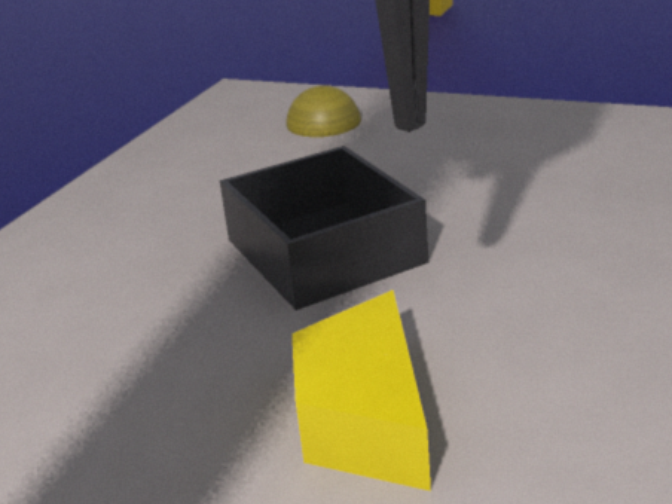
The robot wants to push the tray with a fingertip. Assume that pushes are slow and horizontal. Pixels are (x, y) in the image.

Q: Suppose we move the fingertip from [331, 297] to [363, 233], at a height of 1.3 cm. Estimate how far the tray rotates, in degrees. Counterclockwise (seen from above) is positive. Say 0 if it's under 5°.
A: 21
